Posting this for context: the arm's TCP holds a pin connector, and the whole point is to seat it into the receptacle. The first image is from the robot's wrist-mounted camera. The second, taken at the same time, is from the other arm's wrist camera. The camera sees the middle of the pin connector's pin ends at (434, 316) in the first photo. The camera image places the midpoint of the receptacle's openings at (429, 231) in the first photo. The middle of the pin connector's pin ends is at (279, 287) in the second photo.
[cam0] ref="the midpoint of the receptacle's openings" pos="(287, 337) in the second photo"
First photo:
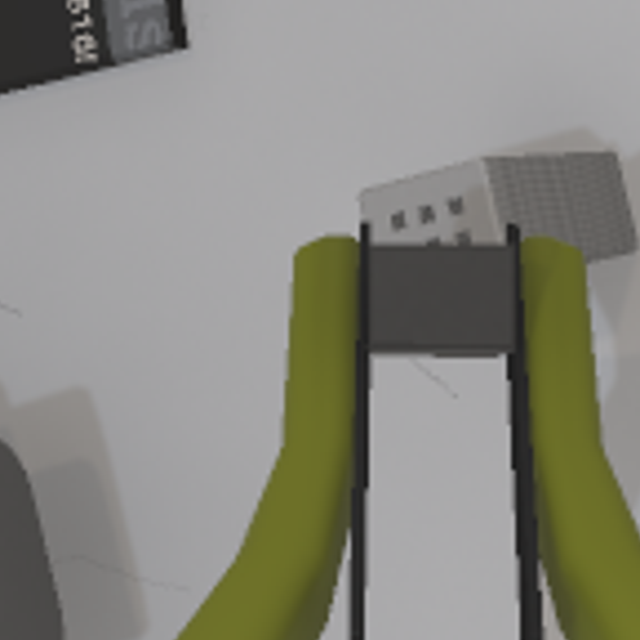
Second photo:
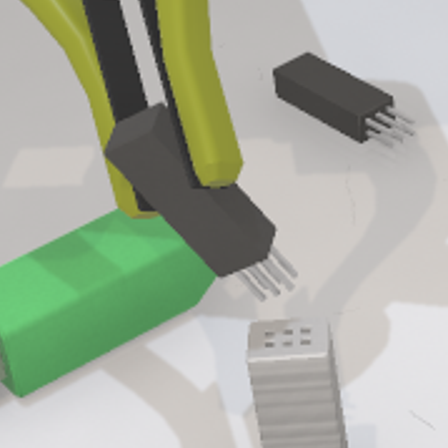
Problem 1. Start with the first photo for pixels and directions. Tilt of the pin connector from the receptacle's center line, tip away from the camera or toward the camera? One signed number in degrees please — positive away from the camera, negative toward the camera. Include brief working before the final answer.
Tip at (434, 316)
30 mm back along its center line: (440, 298)
If it were straight, that would be at (208, 359)
The difference has a component of 206.3 px toward the camera
At about 14.19 px/mm, that's 206.3 / 14.19 = 14.5 mm
Its rear end leans asin(14.5 / 30) = 29° that way, so its tip points away from the camera
Final answer: 29
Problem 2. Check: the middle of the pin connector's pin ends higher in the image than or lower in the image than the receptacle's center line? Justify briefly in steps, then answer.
Tip at (434, 316), receptacle at (429, 231)
Gap along the axis ≈ 3.8 mm
Pushed straight in, it lands at (457, 311)
Its miss has a component of 84.1 px down in the image
Scale that way ≈ 13.55 px/mm
Offset = 84.1 / 13.55 = 6.2 mm
Final answer: Lower
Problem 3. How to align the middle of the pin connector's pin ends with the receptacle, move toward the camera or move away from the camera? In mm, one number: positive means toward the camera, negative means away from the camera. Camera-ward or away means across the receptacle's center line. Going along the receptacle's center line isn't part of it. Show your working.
The first photo: tip at (434, 316), receptacle at (429, 231)
The second photo: tip at (279, 287), receptacle at (287, 337)
Let g be the gap along the axis, d the offset away from the first photo's camera, and s the offset downward in the first photo
s ≈ 6.2 mm
In the first photo it looks 0.4 mm out along the axis: 0.47 g + 0.88 d - 0.04 s = 0.4
In the second photo it looks 6.9 mm out along the axis: 0.79 g - 0.13 d + 0.6 s = 6.9
Solving: g = 3.8 mm, d = -1.3 mm
Final answer: -1.3
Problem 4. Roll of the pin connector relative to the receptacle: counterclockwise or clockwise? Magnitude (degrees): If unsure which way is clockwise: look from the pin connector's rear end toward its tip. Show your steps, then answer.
Across its tip, its midline runs from (394, 315) to (474, 316)
Matched to the receptacle, that would run from (395, 324) to (473, 307)
So it's rolled about 13° clockwise
Final answer: 13 degrees clockwise
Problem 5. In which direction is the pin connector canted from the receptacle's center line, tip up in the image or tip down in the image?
Down
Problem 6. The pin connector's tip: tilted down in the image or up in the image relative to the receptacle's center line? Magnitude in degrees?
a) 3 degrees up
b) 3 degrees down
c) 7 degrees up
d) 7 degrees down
b
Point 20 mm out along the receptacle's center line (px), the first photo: (292, 246)
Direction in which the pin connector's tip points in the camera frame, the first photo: [0.02, 0.21, 0.98]
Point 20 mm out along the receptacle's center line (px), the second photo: (268, 218)
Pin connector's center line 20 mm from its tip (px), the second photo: (191, 192)
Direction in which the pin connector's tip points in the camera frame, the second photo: [0.62, 0.68, 0.39]
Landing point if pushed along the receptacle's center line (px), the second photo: (283, 309)
